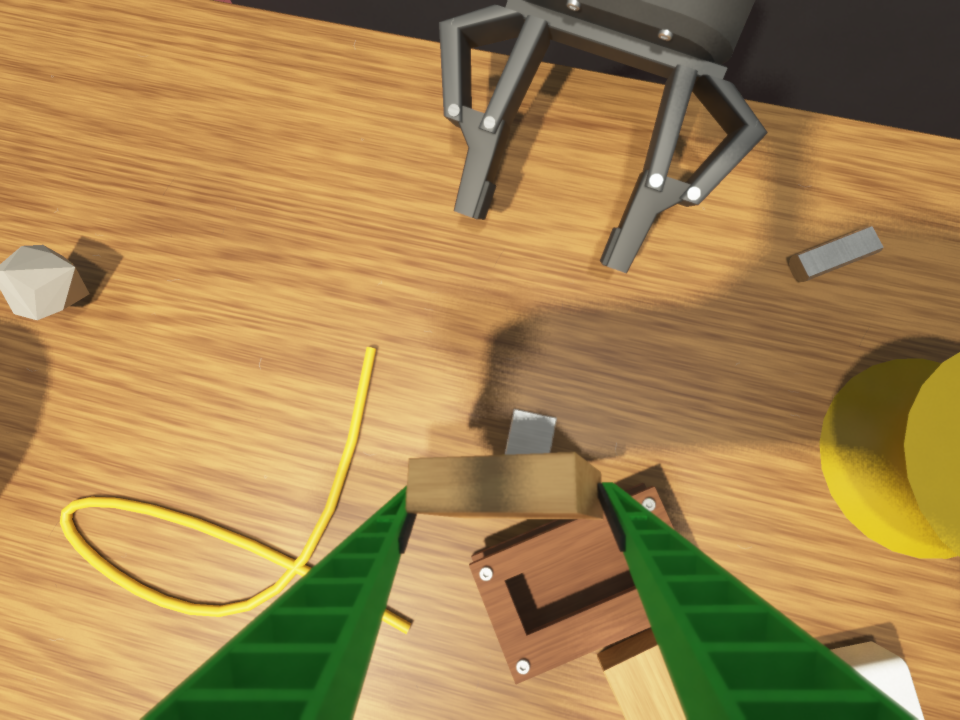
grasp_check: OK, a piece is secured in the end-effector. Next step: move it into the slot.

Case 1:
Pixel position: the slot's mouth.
x=583, y=579
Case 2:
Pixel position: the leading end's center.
x=531, y=496
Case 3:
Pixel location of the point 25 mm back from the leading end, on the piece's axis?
x=512, y=490
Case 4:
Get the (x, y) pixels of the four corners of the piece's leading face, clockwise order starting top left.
x=468, y=476, x=599, y=473, x=602, y=517, x=467, y=517
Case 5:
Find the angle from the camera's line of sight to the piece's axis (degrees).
16
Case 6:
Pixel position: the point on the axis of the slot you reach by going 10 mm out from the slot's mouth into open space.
x=586, y=585
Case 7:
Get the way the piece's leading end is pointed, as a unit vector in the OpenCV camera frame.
[0.35, 0.30, 0.89]
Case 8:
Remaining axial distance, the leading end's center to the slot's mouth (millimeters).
18 mm
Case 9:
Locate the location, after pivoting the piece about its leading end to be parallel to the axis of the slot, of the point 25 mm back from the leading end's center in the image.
x=535, y=503
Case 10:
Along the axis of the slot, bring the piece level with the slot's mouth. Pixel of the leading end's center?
x=529, y=491
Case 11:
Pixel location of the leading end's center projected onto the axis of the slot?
x=590, y=591
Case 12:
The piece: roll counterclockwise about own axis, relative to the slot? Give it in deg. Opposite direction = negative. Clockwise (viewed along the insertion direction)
-22
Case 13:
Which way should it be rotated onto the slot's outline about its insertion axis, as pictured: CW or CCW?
CCW
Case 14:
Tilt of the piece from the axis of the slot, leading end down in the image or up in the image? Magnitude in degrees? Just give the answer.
10° down
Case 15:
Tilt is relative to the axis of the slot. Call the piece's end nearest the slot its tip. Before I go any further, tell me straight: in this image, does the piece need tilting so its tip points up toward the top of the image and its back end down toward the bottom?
Yes
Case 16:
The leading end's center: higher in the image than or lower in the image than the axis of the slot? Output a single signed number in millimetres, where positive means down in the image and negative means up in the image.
-35
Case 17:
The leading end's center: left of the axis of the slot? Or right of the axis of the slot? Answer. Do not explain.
left
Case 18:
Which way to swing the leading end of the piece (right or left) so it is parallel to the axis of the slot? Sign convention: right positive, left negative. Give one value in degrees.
-18
